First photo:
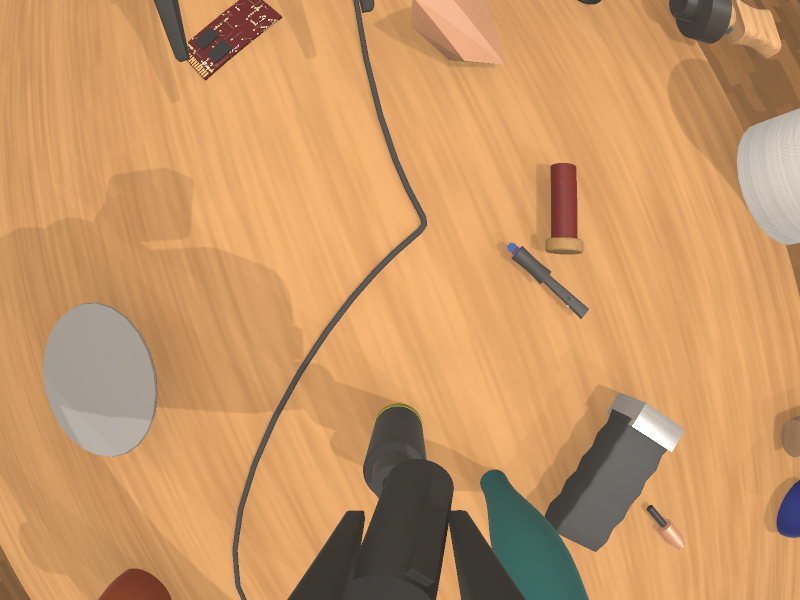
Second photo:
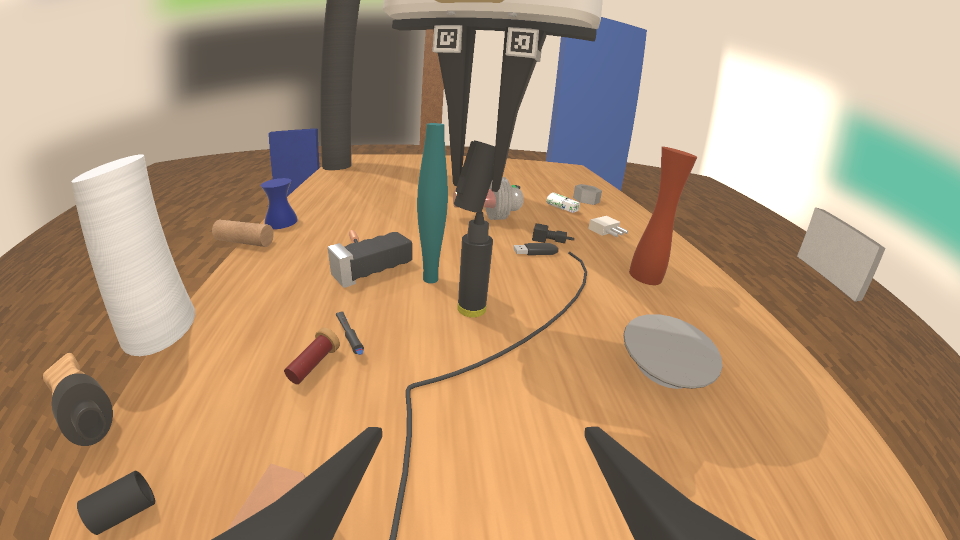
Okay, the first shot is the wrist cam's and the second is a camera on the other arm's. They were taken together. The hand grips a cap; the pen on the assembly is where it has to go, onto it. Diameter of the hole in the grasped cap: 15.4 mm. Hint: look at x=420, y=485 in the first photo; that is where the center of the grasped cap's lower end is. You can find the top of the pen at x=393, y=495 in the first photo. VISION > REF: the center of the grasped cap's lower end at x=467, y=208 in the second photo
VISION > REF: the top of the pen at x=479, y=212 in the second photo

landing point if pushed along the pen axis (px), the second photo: x=467, y=212
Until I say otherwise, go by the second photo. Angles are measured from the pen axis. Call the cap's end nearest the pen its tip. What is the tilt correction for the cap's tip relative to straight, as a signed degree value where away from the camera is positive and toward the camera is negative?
+11°
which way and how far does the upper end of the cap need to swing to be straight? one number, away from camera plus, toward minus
-11°
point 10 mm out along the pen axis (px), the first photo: x=392, y=509
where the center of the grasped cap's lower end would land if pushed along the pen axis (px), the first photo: x=419, y=482
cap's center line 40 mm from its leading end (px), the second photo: x=486, y=149
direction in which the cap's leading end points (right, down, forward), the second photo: [-0.31, 0.91, 0.30]
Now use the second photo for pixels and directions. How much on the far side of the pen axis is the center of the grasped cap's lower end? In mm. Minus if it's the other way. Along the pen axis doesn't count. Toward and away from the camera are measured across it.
-2
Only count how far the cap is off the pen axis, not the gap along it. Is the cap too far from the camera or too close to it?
Too close to the camera, by 2 mm.
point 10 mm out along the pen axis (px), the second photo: x=481, y=197
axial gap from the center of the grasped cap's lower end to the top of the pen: 3 mm
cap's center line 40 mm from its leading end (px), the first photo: x=391, y=592
